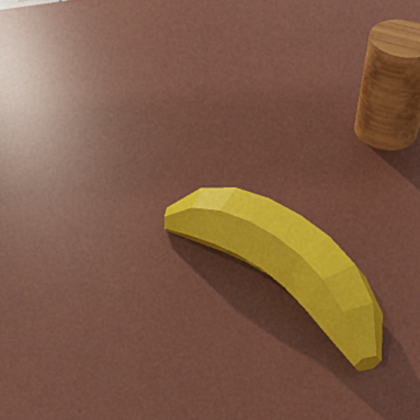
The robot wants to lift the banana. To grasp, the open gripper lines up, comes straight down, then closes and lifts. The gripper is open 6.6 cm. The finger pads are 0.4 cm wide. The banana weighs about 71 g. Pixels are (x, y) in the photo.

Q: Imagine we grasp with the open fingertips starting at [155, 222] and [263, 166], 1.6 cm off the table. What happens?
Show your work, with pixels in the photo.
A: Way in: clear.
The fingers overlap it by 0.9 cm from their tips.
They meet a corner or a slope.
That's too steep for friction to hold.
Answer: It slips out of the fingers as they lift.
